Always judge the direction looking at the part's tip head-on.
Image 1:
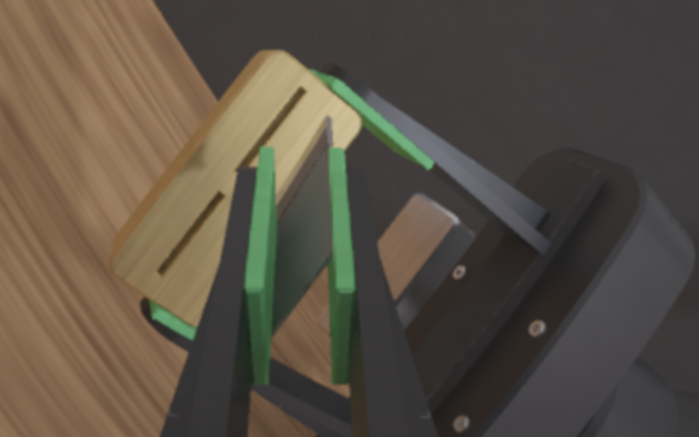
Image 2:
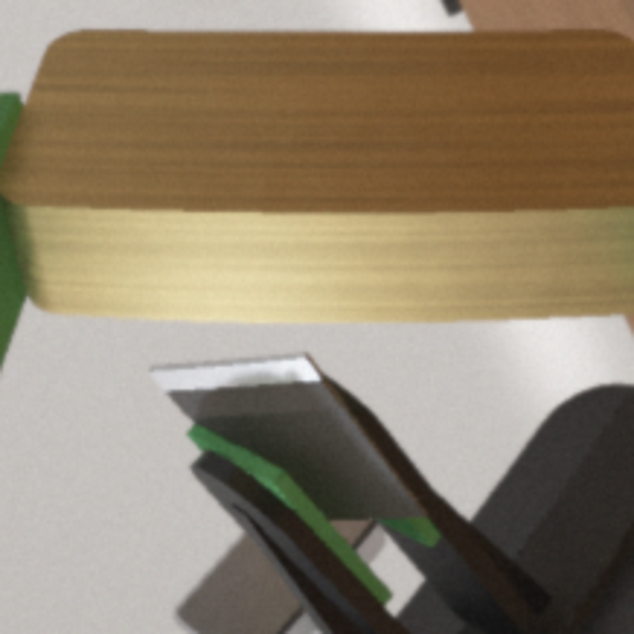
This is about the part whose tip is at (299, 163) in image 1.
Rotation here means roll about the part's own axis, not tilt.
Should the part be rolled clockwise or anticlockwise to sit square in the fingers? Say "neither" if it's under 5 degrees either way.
clockwise
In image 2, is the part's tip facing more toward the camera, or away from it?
toward
